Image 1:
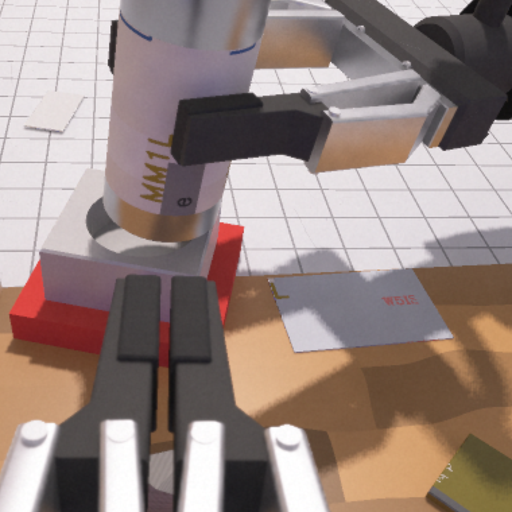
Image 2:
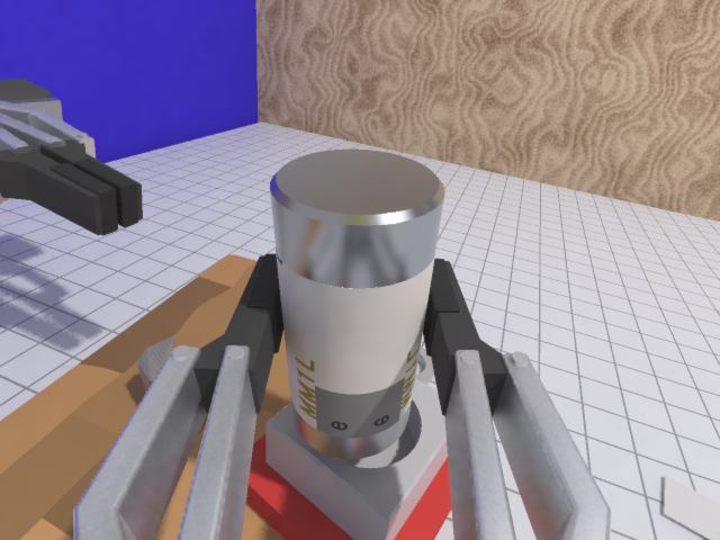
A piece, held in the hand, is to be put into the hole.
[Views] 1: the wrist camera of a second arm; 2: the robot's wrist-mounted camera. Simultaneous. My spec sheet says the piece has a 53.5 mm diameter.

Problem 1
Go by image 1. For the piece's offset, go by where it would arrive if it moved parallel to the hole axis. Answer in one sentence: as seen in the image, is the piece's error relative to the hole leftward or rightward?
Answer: Its error is rightward.
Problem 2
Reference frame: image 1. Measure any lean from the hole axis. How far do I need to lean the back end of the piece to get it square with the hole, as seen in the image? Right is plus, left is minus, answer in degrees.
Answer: -6°
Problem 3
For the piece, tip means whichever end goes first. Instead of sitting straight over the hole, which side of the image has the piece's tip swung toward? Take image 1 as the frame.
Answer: Left
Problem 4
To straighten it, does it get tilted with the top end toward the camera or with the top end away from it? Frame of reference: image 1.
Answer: Top away
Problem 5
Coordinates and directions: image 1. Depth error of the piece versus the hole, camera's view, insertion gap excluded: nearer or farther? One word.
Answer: nearer
